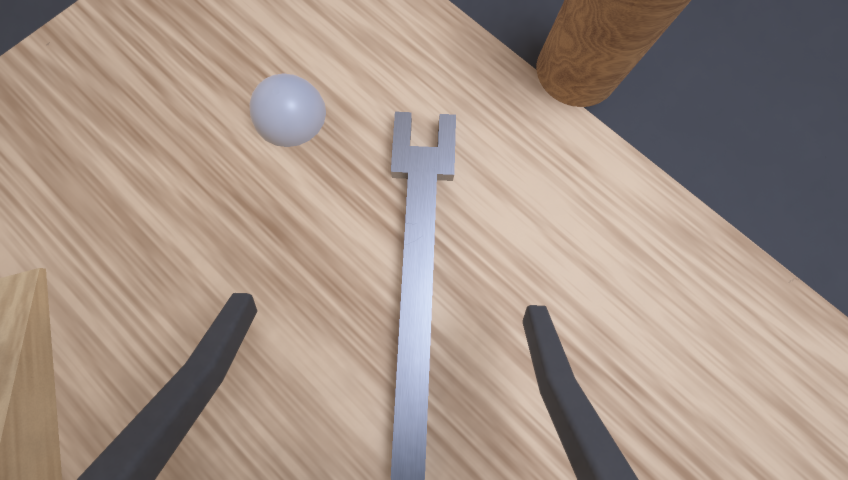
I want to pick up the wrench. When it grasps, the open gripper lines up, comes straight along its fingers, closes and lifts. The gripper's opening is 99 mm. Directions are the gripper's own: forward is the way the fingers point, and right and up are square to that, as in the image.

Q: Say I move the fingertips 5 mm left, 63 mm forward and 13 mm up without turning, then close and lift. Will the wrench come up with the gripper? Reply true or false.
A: true

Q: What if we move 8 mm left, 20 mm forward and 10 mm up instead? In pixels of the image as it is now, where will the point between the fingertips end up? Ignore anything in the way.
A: (374, 252)

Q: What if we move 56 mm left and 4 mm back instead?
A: (233, 310)
